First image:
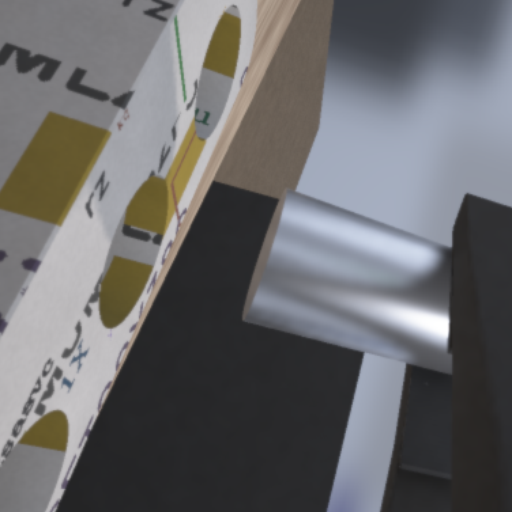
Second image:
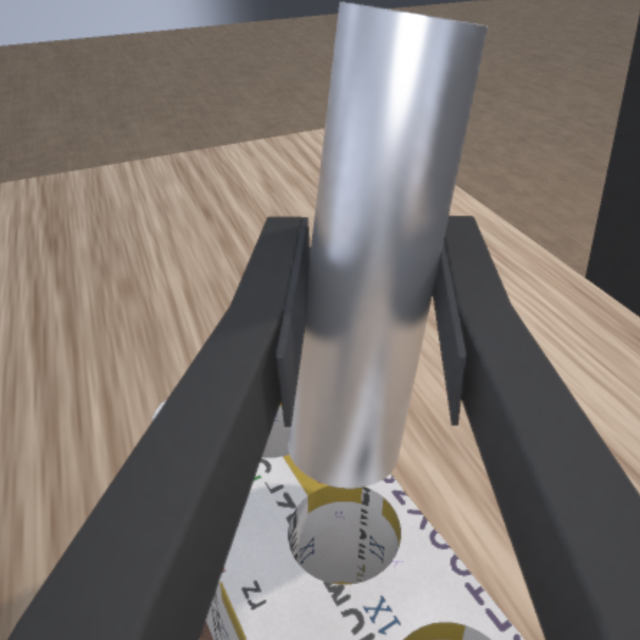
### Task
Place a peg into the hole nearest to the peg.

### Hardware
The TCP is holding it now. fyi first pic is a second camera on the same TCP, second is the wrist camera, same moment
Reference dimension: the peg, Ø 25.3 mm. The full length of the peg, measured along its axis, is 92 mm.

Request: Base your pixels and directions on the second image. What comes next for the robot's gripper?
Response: Swing the peg's rear end 6° to the left and 7° nearer to the camera, pivoting on its leading end. Move the peg 1 mm to the right and 8 mm nearer to the camera. Then slide it straight in.

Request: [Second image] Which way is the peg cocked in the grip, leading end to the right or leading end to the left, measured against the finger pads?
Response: left

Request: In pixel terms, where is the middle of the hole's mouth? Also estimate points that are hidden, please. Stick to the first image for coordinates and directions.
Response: [137, 251]

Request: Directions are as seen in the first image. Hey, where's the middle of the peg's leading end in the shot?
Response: [264, 253]

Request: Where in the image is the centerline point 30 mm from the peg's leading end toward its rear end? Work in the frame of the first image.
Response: [414, 300]

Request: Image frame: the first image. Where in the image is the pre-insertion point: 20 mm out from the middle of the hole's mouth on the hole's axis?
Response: [263, 286]

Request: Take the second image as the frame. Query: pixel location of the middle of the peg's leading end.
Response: [343, 446]

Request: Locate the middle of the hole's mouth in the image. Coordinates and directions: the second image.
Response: [344, 530]

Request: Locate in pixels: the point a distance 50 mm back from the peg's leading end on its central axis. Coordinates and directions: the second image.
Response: [376, 243]

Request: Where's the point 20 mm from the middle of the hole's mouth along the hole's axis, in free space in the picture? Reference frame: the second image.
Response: [347, 469]

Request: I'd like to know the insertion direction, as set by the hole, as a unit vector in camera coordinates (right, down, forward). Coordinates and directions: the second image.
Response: [-0.06, 0.87, 0.49]

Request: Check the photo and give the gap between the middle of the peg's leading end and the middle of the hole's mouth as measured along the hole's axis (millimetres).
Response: 18 mm

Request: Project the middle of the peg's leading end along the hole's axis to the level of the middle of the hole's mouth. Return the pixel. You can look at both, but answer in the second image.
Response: [341, 499]

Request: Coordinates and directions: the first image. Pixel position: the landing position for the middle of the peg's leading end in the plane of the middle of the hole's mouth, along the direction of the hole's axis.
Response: [157, 222]
